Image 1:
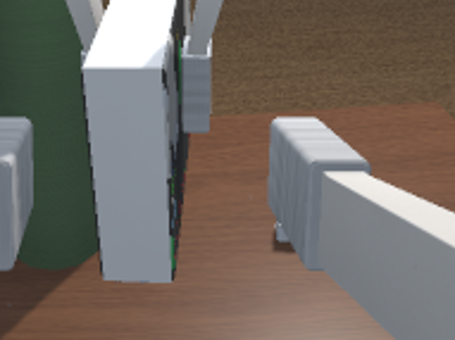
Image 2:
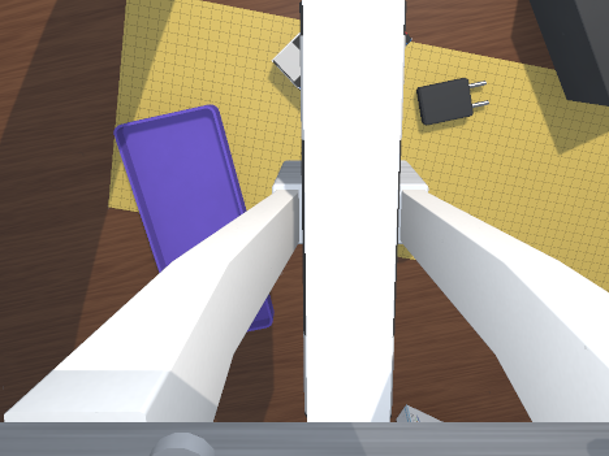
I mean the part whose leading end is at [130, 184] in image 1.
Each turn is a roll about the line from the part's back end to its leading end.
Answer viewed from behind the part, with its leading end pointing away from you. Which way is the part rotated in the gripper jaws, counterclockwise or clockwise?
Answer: clockwise
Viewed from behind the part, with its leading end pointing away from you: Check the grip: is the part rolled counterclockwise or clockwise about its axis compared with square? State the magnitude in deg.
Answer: clockwise, 1.6°
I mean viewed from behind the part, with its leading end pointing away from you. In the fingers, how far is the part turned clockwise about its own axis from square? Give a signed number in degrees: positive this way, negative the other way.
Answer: 1.6
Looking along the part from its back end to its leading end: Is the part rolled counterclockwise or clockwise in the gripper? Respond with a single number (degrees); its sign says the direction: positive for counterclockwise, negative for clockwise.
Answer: -1.6
